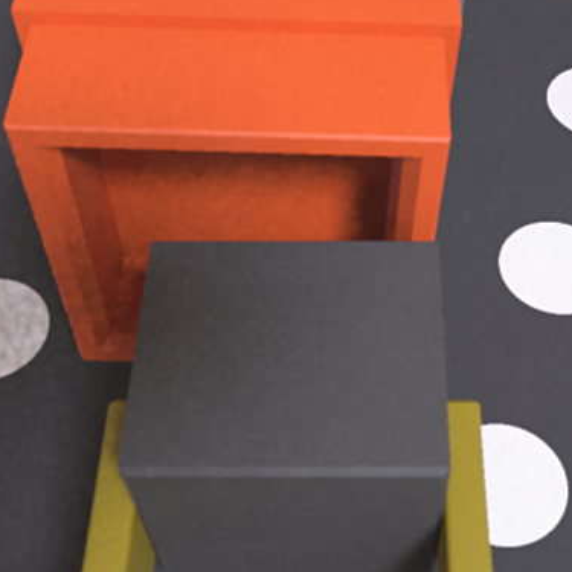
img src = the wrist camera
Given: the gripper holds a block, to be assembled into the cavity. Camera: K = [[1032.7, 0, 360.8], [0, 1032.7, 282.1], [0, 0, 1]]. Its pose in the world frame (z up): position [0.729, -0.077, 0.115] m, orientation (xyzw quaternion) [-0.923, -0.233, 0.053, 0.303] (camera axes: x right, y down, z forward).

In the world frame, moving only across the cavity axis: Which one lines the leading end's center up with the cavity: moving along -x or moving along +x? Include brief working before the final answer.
Move right ≈ -8.8 mm, along [0.88, 0.46, -0.06]
Move farther from the camera ≈ -7.0 mm, along [-0.06, -0.03, -1.00]
x: -8.8 × 0.88 + -7.0 × -0.06 = -7.3 mm
Answer: -x
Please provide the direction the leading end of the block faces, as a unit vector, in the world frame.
[-0.46, 0.89, 0.00]
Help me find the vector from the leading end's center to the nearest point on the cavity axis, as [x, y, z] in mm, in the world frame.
[-7.4, -3.8, 7.5]
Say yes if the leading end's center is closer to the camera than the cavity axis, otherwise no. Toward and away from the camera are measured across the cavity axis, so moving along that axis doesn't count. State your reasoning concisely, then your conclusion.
Leading end at (301, 316), cavity at (240, 266)
Gap along the axis ≈ 2.8 mm
Pushed straight in, it lands at (302, 299)
Its miss has a component of 29.5 px farther from the camera
Scale that way ≈ 4.24 px/mm
Offset = 29.5 / 4.24 = 7.0 mm
Answer: No
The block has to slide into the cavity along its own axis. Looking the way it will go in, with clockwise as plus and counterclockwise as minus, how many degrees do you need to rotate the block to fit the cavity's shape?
+2°
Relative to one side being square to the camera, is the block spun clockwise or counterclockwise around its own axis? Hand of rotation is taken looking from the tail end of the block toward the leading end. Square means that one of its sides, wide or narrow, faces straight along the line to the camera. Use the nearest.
Counterclockwise
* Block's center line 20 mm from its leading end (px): (296, 447)
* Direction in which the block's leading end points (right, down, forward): [0.00, -0.81, 0.58]
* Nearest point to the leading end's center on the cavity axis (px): (238, 283)
